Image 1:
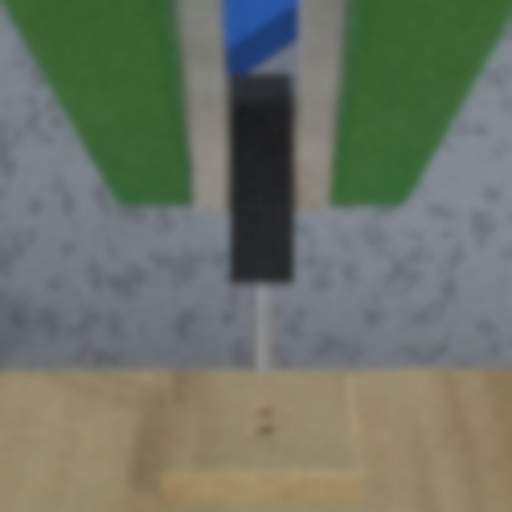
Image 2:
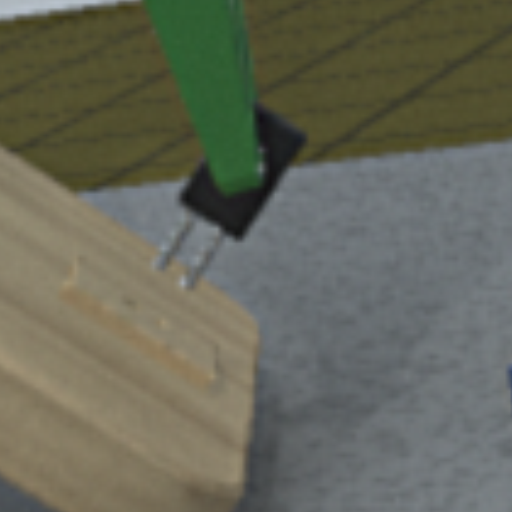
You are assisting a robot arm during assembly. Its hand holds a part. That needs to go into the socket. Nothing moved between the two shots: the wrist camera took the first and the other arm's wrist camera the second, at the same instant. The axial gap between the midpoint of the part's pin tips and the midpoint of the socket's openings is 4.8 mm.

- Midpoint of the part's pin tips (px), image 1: (262, 360)
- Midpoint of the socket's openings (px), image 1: (260, 419)
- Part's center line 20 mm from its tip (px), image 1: (261, 88)
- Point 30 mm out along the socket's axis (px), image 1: (259, 9)
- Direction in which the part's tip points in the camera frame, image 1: [0.01, 0.84, 0.54]
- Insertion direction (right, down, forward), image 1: [0.00, 0.84, 0.54]
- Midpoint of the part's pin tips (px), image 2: (171, 277)
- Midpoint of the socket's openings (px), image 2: (146, 313)
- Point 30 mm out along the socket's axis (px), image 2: (301, 73)
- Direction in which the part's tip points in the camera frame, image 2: [-0.54, 0.80, 0.28]
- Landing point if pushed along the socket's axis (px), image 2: (147, 314)
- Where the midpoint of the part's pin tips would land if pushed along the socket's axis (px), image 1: (262, 418)
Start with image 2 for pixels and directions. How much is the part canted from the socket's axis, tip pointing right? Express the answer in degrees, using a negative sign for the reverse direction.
0
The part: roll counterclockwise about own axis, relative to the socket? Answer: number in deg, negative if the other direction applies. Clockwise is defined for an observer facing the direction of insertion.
0
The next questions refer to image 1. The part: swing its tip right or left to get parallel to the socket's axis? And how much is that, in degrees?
0°
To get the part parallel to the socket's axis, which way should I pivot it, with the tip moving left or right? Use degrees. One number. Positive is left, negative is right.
0
